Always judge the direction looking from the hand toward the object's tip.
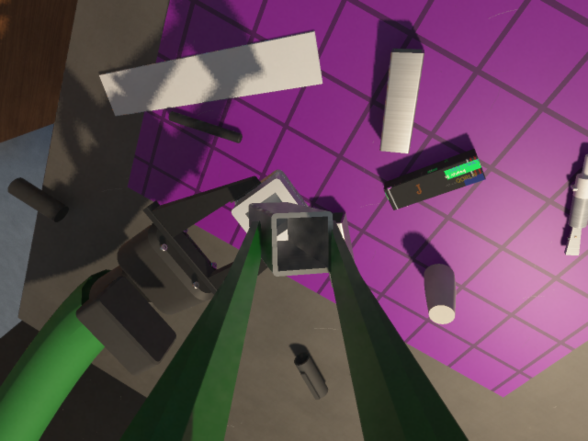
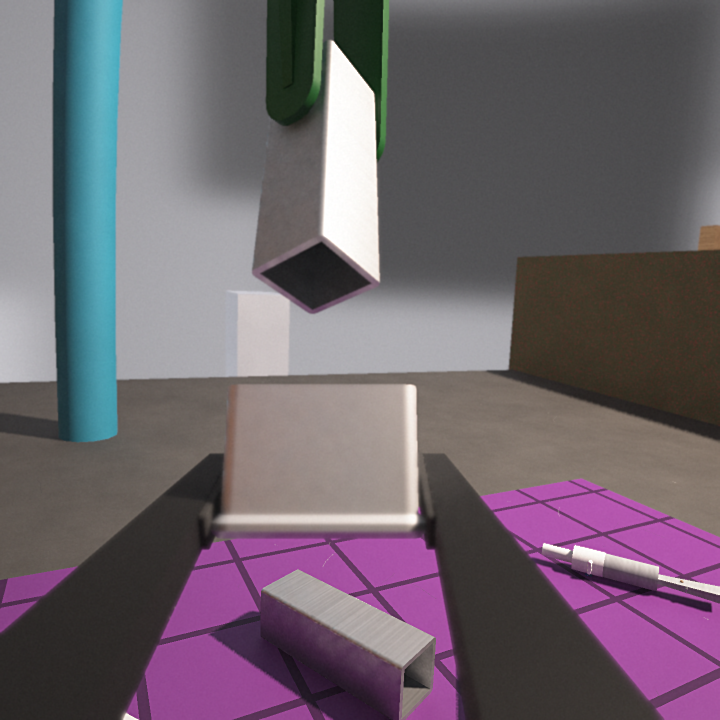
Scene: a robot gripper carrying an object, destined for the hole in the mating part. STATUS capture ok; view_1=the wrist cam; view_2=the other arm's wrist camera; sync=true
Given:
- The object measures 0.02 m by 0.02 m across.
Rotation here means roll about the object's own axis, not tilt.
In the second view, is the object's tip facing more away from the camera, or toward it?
toward
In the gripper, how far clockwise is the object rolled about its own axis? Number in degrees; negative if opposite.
-1.2
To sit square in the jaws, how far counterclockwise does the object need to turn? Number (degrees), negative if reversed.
-1.2
